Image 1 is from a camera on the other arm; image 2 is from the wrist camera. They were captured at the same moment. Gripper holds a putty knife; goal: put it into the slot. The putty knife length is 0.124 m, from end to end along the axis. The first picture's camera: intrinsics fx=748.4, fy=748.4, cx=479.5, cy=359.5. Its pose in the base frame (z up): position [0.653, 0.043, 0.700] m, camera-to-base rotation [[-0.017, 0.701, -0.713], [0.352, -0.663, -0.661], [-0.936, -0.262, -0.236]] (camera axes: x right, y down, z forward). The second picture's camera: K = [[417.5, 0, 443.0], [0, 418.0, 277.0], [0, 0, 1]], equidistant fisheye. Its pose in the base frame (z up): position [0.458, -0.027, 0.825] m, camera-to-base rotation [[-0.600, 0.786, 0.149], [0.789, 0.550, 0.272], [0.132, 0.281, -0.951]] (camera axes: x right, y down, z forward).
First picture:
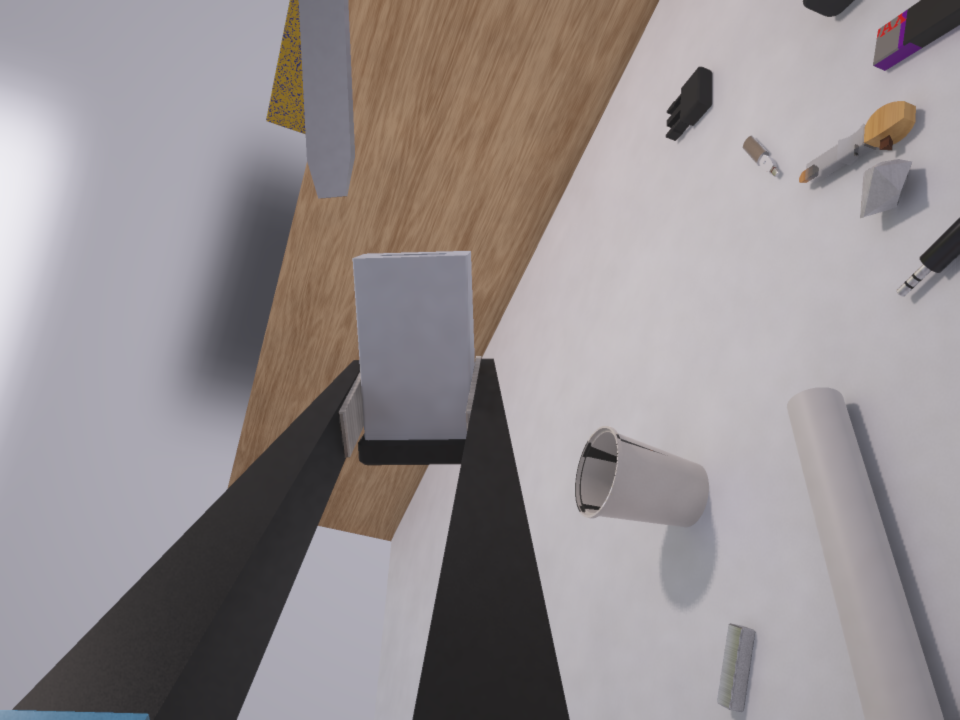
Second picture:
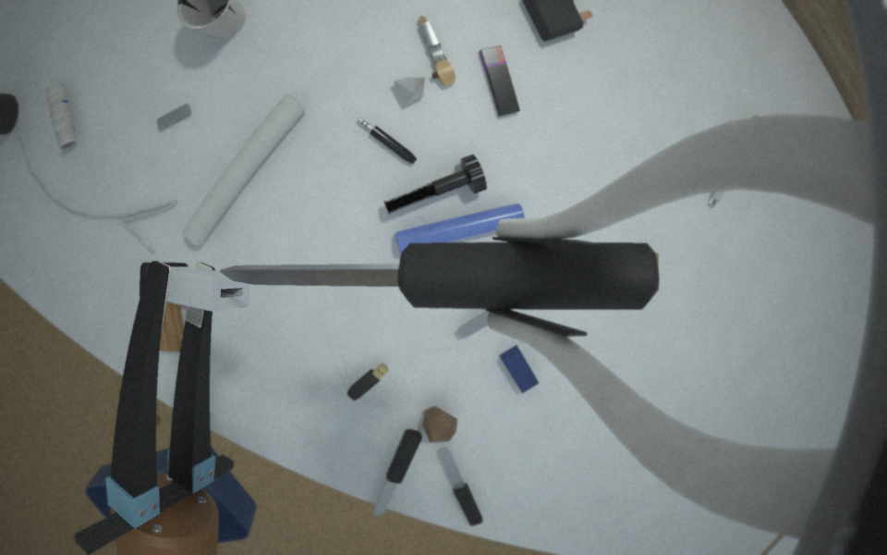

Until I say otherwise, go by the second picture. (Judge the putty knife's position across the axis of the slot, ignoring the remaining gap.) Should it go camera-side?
No.
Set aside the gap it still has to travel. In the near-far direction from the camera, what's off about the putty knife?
It's too near the camera.
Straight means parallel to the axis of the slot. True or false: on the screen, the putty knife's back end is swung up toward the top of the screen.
True
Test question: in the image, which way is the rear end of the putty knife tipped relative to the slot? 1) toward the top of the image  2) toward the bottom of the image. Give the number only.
1
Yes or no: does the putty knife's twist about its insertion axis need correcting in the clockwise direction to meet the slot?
No
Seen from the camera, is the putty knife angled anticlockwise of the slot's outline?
No
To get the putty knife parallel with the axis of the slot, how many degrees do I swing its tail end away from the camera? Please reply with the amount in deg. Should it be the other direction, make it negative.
0.7
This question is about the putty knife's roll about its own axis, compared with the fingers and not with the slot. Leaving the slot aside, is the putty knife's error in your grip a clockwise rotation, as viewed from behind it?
Yes
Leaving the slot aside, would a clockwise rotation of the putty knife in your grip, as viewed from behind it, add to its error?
Yes
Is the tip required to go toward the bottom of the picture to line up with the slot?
yes
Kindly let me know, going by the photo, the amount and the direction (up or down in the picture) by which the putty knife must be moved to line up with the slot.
Down, 5.5 mm
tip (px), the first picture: [332, 197]
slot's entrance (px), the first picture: [413, 254]
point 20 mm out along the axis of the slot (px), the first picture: [408, 151]
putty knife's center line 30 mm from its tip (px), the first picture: [325, 48]
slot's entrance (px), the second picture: [232, 292]
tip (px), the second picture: [226, 275]
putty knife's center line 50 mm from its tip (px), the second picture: [369, 275]
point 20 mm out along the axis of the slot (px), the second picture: [275, 299]
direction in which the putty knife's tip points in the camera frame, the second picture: [-0.98, 0.00, 0.19]
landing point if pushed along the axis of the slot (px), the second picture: [201, 271]
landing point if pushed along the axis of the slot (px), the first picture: [336, 254]
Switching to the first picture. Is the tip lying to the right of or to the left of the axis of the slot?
left
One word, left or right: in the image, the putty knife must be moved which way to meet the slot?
right
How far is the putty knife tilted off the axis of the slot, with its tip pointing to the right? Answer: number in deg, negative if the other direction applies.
-1.1
